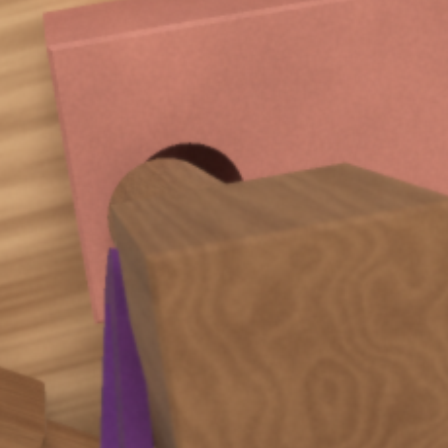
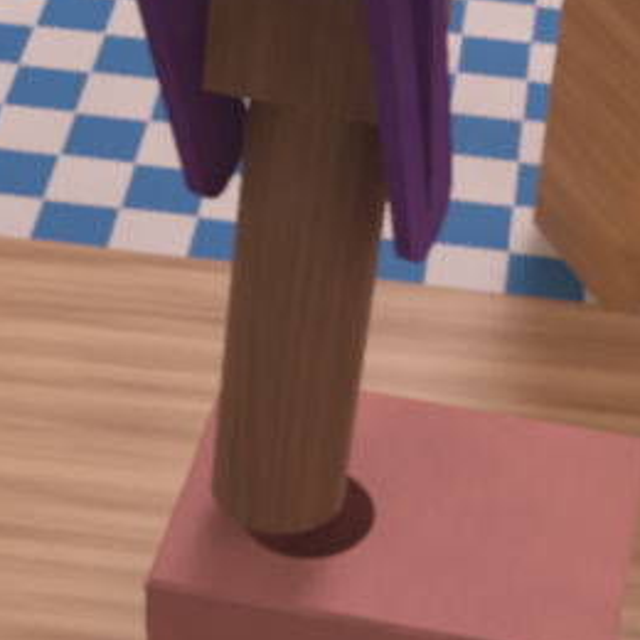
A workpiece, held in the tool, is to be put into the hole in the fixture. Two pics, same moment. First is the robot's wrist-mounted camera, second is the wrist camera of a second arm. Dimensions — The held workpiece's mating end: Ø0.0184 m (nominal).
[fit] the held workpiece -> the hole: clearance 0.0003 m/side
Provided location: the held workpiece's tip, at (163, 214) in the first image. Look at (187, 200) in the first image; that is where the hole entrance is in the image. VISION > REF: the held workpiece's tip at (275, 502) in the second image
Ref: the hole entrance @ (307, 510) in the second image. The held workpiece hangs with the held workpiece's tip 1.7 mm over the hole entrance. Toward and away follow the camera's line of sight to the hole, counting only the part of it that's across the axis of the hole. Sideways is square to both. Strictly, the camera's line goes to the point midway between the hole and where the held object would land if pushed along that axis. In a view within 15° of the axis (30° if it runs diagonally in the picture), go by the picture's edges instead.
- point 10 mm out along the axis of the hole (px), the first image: (195, 218)
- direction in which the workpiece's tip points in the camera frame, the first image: [-0.08, -0.21, 0.98]
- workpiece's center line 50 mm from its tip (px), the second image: (315, 175)
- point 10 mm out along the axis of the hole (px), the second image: (309, 457)
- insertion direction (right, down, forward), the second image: [-0.06, 0.68, 0.73]
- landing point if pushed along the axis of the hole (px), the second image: (275, 511)
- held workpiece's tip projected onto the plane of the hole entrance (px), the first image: (162, 211)
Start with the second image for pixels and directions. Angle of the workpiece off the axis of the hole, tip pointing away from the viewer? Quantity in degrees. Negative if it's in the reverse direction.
-7
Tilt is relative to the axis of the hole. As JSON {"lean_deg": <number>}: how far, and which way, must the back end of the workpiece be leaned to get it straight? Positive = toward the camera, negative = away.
{"lean_deg": 7}
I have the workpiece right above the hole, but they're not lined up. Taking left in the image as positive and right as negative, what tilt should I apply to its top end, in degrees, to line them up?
4°
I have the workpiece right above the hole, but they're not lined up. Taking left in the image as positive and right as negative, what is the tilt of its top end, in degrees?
-4°
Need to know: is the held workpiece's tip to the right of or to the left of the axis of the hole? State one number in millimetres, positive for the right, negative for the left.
-4.4
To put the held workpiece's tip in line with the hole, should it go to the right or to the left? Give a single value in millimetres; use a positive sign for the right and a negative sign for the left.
4.4
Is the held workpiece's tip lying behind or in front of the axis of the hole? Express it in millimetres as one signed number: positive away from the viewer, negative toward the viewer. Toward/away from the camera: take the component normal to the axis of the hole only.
-0.3
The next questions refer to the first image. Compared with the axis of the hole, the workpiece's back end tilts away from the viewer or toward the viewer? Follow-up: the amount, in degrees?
toward, 7°
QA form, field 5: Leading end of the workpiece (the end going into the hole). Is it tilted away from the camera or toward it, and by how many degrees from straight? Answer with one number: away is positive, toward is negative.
7°
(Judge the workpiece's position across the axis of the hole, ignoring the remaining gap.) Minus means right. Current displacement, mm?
4.4 mm
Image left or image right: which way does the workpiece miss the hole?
Image left
